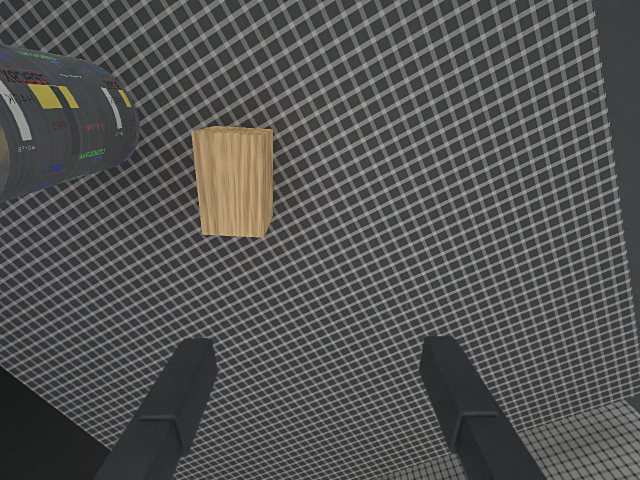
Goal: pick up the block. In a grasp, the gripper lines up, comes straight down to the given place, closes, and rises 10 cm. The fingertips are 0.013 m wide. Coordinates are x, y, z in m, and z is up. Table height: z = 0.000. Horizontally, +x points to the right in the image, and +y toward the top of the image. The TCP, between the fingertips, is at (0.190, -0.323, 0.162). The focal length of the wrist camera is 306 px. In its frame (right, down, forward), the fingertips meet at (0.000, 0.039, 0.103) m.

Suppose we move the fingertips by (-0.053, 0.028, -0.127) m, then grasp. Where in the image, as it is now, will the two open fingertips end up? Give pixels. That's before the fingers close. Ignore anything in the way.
(188, 183) and (290, 182)

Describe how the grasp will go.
It's held firmly, and lifts cleanly.
